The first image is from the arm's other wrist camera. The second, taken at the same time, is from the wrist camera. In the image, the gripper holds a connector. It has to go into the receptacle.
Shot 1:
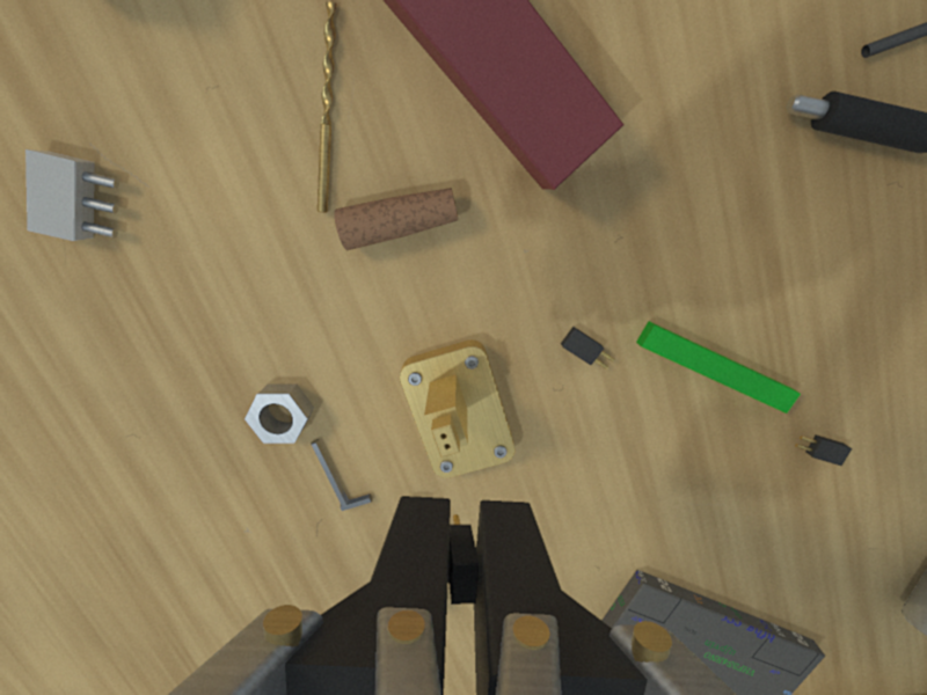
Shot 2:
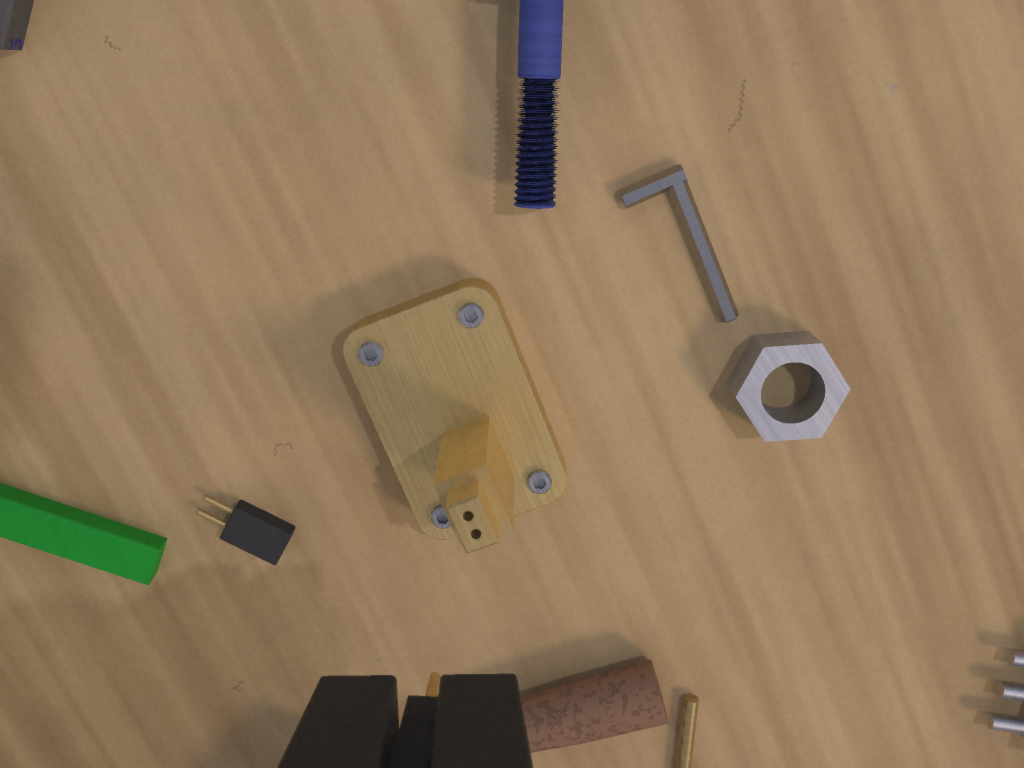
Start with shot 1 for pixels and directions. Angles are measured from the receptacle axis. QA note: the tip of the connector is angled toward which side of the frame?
Left

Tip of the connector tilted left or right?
Left

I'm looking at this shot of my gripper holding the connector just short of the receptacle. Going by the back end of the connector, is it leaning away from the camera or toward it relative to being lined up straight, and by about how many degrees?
Toward the camera, 7°

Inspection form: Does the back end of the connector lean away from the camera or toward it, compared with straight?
The back end leans 7° toward the camera.

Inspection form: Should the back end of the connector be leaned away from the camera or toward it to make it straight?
The back end should be leaned 7° away from the camera.

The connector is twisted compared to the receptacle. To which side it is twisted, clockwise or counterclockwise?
Clockwise

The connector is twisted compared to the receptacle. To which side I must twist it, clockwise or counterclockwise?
Counterclockwise

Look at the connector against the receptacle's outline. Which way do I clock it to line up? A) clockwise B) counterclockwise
B

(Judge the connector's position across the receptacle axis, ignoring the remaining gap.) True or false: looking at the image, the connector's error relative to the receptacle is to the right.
True

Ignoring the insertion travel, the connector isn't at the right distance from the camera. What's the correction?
Move it farther from the camera.
